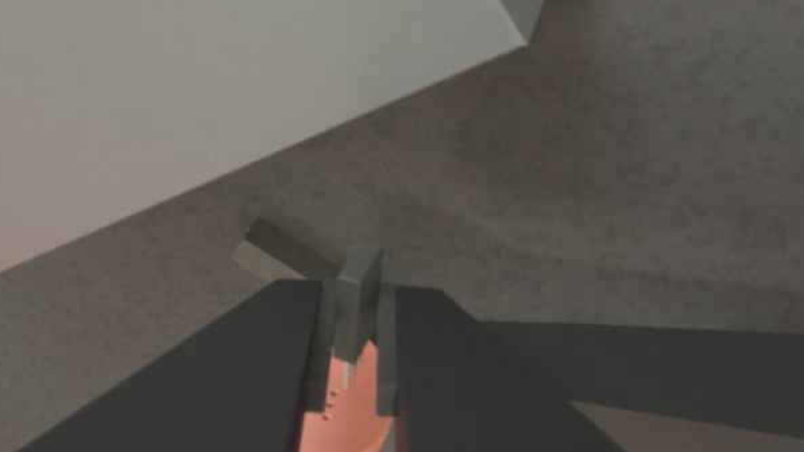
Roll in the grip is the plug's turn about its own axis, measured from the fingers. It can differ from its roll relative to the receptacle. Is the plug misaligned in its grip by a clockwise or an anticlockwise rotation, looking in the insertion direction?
Clockwise
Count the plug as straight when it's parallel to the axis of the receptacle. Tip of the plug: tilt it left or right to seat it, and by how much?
Left by 12°
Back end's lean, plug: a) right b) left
b
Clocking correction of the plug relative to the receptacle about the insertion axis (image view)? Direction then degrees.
CCW 9 deg
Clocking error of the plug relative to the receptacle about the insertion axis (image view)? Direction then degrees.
CW 9 deg
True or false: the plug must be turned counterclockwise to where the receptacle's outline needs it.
True
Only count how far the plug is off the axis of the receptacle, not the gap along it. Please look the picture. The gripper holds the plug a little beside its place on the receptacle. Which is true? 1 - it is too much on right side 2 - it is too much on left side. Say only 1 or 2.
1
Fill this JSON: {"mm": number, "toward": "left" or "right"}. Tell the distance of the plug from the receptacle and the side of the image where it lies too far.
{"mm": 1.6, "toward": "right"}
